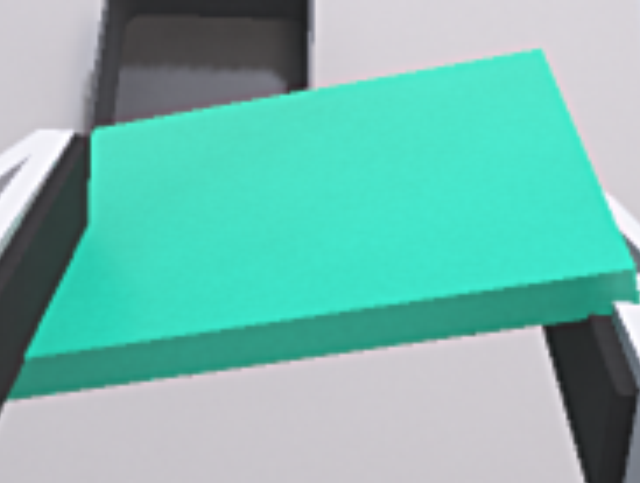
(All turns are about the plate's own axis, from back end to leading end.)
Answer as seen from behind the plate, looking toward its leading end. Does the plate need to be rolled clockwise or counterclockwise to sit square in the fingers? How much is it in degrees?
Clockwise, 17 degrees
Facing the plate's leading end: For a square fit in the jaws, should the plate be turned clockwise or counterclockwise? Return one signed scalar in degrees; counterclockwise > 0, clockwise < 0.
17
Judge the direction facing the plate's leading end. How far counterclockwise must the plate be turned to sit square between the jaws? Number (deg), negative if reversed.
17
